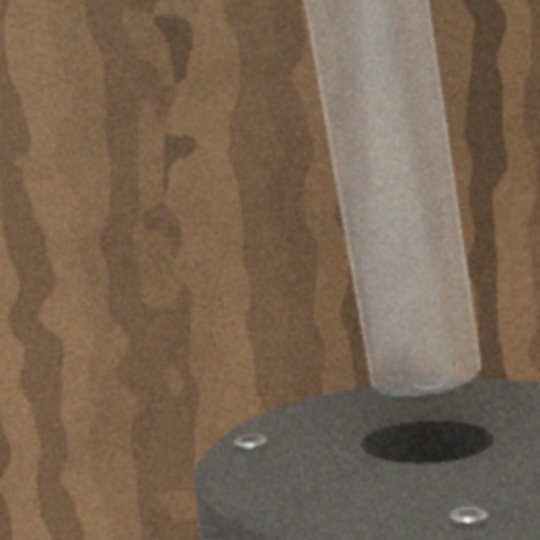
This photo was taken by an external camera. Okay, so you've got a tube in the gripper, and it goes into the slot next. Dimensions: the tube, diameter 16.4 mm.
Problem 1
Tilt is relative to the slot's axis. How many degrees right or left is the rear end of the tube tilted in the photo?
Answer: 7° left.

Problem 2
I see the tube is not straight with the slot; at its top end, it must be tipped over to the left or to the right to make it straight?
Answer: It must be tipped to the right.

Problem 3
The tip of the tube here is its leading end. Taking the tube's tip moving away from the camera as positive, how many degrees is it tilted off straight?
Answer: 5°
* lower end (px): (426, 379)
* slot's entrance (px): (427, 441)
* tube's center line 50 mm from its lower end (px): (372, 38)
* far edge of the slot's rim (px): (426, 420)
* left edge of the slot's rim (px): (361, 444)
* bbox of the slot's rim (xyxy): [361, 420, 492, 463]
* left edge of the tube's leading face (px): (378, 387)
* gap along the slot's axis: 10 mm
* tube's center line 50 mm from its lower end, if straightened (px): (415, 27)
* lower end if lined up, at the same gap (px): (425, 378)
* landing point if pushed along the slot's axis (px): (429, 443)
